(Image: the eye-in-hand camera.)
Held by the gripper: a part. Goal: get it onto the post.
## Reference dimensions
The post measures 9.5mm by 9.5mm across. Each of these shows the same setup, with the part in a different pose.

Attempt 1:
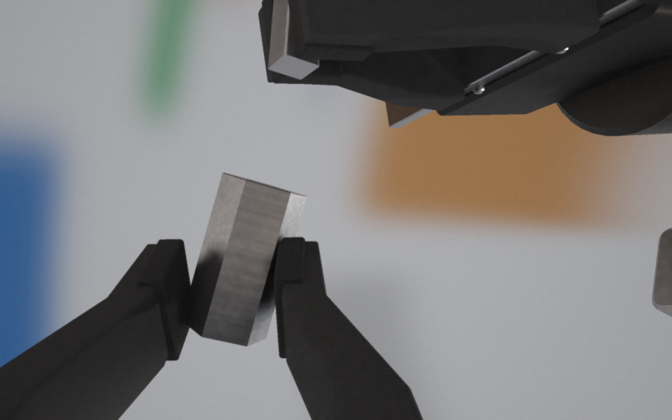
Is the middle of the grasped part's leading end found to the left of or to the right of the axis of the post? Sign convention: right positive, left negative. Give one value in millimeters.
-4.7
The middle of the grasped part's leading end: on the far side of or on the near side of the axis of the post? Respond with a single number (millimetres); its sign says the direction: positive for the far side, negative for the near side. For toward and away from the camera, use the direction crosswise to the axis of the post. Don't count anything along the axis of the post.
+10.3
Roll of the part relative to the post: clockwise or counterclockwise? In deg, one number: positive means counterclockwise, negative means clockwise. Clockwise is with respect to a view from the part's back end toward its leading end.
+18
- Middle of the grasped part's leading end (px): (265, 184)
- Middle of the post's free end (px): (293, 67)
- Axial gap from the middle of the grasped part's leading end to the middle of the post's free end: 27.1 mm

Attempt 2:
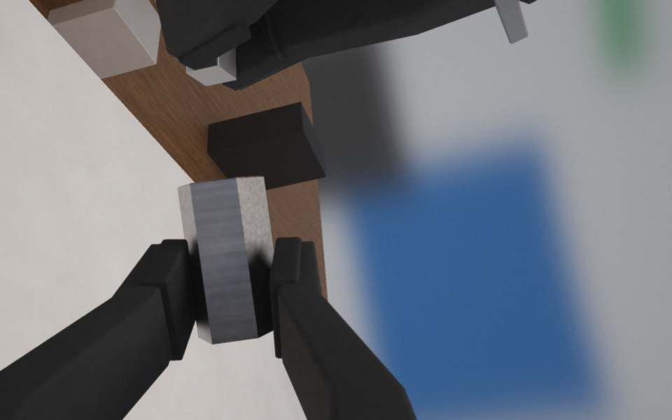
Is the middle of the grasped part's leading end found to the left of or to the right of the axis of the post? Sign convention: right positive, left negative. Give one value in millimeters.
+1.8
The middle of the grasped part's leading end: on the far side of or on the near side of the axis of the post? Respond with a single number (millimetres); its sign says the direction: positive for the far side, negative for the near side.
+0.7
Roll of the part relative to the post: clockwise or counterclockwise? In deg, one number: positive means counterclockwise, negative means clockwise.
-20
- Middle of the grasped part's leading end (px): (220, 181)
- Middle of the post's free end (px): (211, 76)
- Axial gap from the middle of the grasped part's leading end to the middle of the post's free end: 27.6 mm

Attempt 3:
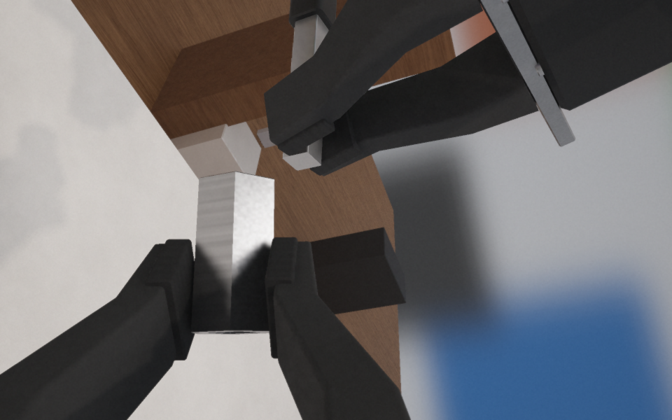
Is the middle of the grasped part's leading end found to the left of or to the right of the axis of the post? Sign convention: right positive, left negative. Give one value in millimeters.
-17.6
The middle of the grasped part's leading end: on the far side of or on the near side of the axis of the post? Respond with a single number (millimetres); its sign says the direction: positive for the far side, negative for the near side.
-22.7
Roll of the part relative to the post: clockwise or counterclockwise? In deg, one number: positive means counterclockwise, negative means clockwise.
-3
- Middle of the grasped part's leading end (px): (238, 184)
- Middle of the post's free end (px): (302, 161)
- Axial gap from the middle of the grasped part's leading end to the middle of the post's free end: 21.2 mm
